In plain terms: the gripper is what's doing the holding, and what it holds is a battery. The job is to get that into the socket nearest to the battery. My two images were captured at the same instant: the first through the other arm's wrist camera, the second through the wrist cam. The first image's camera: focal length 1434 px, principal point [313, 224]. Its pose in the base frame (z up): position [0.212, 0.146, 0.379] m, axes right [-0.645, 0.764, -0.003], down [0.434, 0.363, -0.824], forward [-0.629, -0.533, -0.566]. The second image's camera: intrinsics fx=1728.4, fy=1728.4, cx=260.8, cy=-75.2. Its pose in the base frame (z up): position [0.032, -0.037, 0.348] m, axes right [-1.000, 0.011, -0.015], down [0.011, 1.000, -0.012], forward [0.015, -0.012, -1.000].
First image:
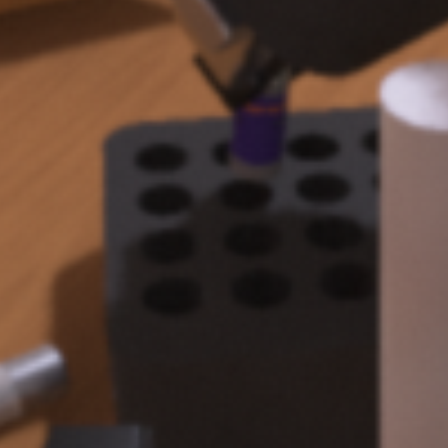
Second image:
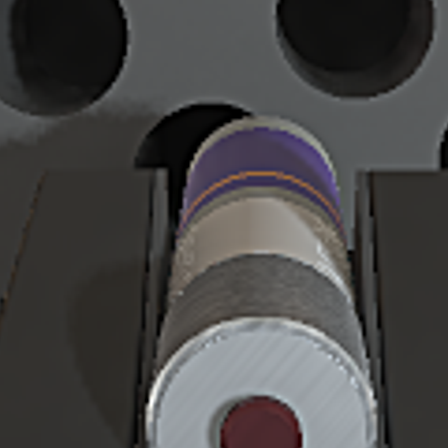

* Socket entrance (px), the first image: [244, 194]
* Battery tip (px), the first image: [256, 166]
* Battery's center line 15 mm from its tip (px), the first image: [261, 104]
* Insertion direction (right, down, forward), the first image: [0.00, 0.82, 0.57]
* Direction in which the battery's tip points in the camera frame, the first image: [-0.09, 0.79, 0.61]
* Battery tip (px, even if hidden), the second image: [261, 188]
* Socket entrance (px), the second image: [210, 182]
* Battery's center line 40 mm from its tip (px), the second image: [261, 399]
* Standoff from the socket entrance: 4.6 mm
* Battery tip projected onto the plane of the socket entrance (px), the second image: [262, 179]
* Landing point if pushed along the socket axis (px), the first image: [256, 185]
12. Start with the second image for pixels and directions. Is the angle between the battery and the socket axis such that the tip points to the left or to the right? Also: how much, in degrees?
Left, 1°
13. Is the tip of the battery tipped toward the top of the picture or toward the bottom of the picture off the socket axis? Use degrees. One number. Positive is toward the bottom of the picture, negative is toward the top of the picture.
-6
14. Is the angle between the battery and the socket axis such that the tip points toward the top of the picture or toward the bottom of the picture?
Up
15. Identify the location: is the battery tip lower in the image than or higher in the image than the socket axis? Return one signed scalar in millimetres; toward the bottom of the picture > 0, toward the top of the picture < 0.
-0.2
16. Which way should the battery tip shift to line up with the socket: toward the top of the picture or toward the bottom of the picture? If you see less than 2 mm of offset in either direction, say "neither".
neither
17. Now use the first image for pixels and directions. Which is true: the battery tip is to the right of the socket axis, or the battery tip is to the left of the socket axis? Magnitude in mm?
Right, 2.5 mm
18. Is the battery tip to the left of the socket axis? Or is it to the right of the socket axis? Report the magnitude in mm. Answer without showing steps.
Right, 2.5 mm
